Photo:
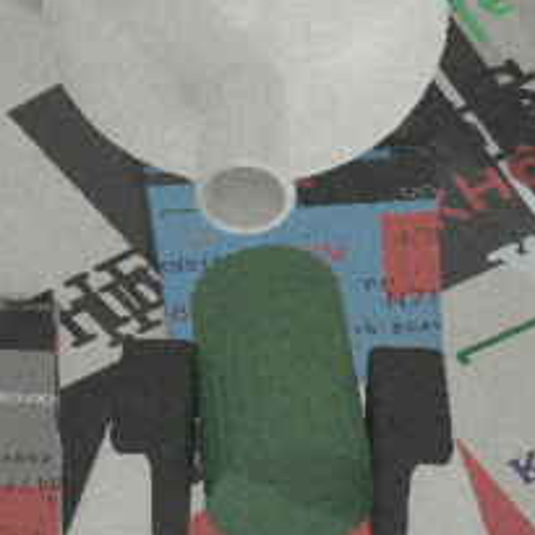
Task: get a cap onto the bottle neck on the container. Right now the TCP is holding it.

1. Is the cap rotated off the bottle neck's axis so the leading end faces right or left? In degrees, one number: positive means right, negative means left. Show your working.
Leading end at (265, 297)
20 mm back along its center line: (288, 473)
If it were straight, that would be at (267, 465)
The difference has a component of 20.5 px right
At about 11.3 px/mm, that's 20.5 / 11.3 = 1.8 mm
Its rear end leans asin(1.8 / 20) = 5° that way, so its leading end points left
Answer: -5

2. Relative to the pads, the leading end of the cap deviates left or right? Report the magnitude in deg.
7 deg left

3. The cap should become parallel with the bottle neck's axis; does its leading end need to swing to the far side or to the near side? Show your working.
If it were straight, the cap would be seen about 46° from end-on
It's seen about 49° from end-on
Its rear end leans 49 - 46 = 3° to the far side, so its leading end points to the near side
Answer: far side

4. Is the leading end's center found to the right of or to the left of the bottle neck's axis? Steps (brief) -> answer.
Leading end at (265, 297), bottle neck at (244, 198)
Gap along the axis ≈ 9.3 mm
Pushed straight on, it lands at (264, 232)
Its miss has a component of 19.3 px right
Scale that way ≈ 9.55 px/mm
Offset = 19.3 / 9.55 = 2.0 mm
Answer: right

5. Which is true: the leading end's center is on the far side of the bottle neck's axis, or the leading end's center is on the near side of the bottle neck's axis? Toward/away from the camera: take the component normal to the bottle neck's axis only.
far side

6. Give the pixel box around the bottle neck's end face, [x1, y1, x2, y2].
[195, 159, 294, 235]

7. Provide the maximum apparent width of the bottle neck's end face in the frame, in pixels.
99

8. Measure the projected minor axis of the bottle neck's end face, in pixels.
75

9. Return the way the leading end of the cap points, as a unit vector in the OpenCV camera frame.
[-0.08, -0.55, 0.83]

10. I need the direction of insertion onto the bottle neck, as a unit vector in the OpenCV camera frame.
[0.01, -0.50, 0.87]

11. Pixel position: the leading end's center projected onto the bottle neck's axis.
(244, 262)
